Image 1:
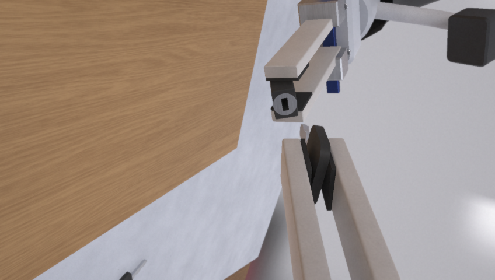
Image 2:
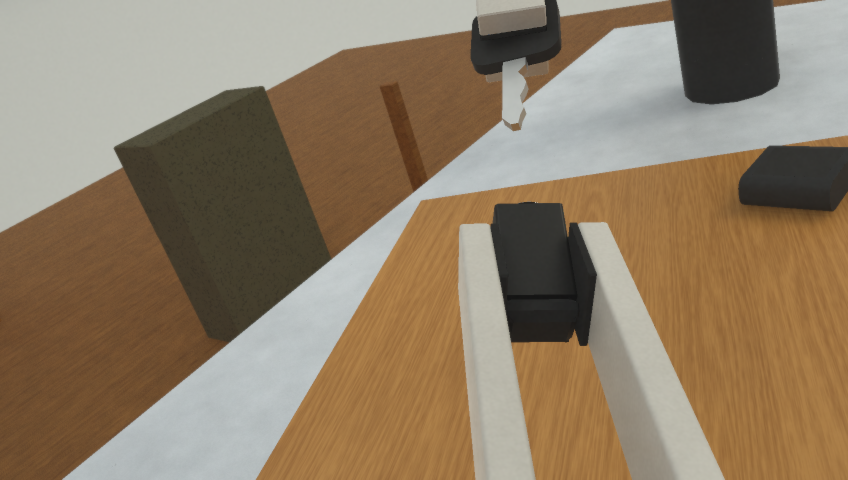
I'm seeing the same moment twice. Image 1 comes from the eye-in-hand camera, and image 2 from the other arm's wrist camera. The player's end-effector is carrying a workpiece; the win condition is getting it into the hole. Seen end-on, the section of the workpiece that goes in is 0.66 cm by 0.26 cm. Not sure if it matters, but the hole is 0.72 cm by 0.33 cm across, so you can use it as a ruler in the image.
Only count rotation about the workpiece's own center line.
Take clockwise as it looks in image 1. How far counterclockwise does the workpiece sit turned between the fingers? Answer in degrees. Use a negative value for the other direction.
-10
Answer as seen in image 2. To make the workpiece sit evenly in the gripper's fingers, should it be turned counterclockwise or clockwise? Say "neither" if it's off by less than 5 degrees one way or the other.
Clockwise
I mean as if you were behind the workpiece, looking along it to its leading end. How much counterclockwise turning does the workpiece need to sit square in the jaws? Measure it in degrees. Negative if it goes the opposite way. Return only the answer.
10
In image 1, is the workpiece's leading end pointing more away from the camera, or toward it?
Away
